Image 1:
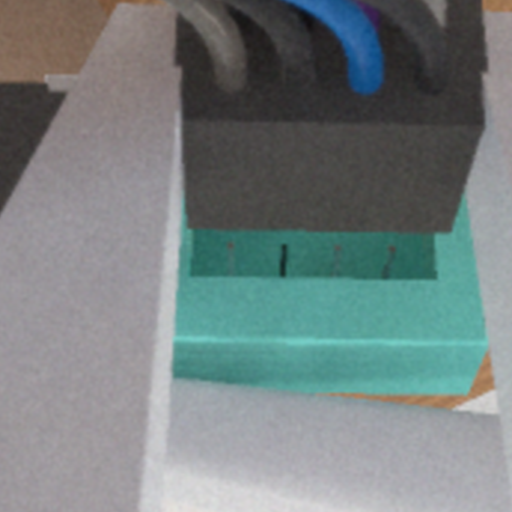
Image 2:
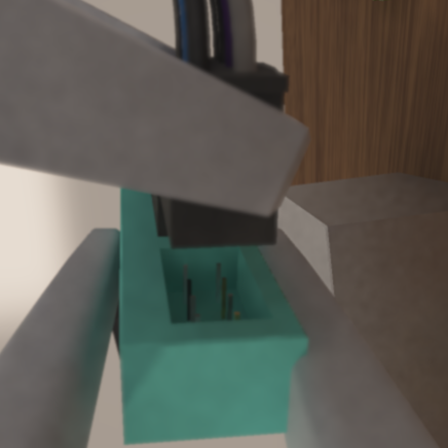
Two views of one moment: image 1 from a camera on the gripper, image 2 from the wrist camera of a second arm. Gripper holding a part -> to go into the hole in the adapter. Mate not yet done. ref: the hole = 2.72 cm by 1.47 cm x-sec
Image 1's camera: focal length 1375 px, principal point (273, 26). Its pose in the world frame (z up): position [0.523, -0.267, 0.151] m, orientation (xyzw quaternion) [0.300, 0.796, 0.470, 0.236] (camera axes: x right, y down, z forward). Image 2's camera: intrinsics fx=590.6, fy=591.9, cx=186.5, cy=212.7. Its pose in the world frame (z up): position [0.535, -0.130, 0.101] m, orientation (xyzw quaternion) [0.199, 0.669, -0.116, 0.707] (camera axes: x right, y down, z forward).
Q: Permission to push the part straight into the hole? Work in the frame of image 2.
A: Yes. It's lined up and straight, so slide it straight in.
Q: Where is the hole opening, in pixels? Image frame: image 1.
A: (311, 216)
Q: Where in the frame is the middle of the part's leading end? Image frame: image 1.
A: (317, 169)
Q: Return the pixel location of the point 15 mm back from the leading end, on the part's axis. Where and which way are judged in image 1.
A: (326, 96)
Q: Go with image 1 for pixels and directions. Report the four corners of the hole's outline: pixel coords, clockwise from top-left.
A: (192, 156), (429, 160), (437, 280), (187, 276)
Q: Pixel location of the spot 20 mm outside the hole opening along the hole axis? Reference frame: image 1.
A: (322, 128)
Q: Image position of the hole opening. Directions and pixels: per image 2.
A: (209, 279)
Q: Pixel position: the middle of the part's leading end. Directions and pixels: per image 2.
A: (210, 214)
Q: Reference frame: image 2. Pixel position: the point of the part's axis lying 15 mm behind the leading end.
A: (211, 119)
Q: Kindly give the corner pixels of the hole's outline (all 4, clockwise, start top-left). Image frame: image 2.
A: (159, 248), (238, 245), (273, 318), (171, 323)
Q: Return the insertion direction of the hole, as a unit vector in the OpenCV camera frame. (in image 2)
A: [0.00, 0.94, 0.34]
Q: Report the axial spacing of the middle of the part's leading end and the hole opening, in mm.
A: 11.2
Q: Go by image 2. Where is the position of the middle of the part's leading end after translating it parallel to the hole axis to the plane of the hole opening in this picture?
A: (209, 279)
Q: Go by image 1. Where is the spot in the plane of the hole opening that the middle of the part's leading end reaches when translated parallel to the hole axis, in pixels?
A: (312, 217)
